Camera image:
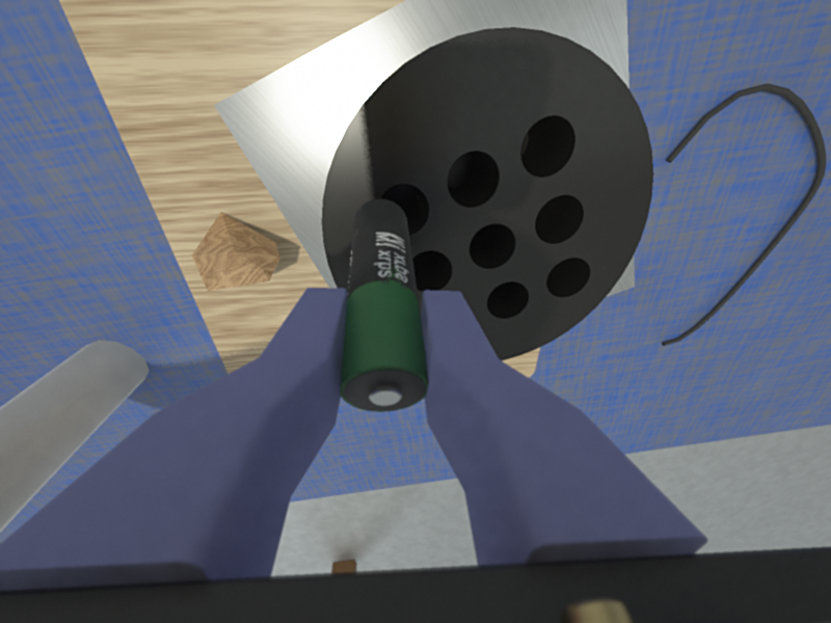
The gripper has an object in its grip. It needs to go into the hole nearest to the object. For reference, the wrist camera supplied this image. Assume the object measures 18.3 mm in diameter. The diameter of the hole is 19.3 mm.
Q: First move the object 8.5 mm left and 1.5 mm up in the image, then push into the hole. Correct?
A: No. That move goes the wrong way. Tilt the object's tail end 15.3 degrees up in the image, pivoting on its tip. Move the object 8.5 mm right and 1.5 mm up in the image. Then guide it straight in.
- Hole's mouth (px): (403, 210)
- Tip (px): (380, 223)
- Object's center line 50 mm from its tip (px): (383, 335)
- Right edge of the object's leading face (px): (406, 222)
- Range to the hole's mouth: 12.3 cm
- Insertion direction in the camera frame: [-0.06, -0.52, 0.85]
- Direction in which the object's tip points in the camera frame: [-0.09, -0.72, 0.69]
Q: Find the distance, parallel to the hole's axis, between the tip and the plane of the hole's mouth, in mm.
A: Unclear when looking along the axis: about 2 to 16 mm. A look from the side would settle it.
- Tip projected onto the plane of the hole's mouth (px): (381, 215)
